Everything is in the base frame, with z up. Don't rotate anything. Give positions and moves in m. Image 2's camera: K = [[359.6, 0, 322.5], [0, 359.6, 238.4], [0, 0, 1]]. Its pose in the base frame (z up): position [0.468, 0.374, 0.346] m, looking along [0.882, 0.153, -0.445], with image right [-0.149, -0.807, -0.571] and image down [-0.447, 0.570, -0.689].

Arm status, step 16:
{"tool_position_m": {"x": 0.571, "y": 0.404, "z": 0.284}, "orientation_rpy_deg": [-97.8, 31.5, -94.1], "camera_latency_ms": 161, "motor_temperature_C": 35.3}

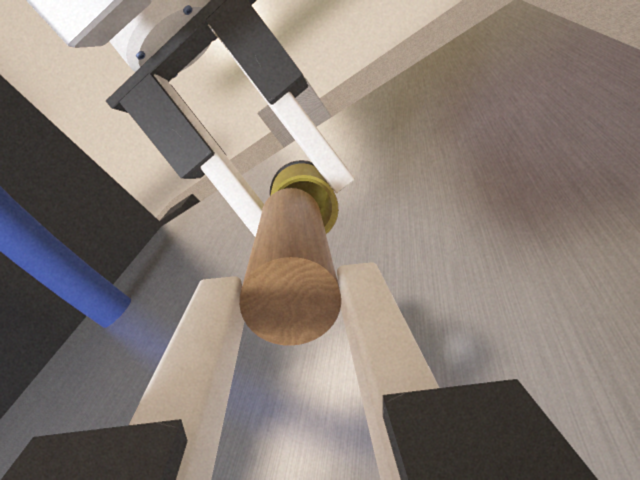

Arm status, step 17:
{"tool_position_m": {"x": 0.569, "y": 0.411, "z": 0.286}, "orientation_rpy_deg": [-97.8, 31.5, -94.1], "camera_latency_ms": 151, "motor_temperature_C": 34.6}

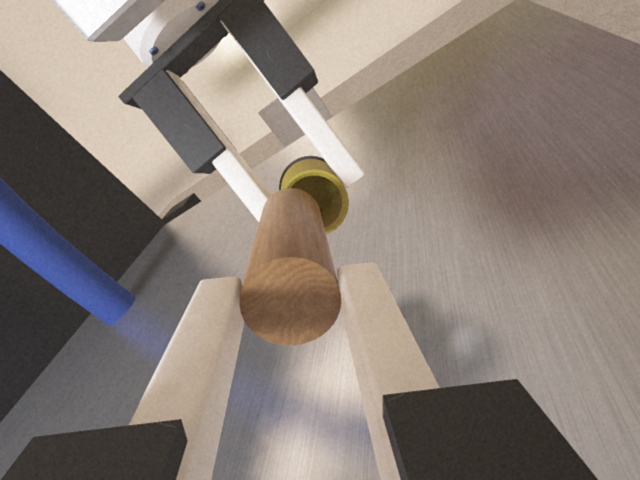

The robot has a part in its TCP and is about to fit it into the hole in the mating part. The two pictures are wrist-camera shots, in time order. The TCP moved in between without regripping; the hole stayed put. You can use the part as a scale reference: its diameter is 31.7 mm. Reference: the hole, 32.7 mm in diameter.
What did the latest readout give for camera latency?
151 ms
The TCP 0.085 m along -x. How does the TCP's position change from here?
{"x": -0.085, "y": 0.000, "z": 0.000}
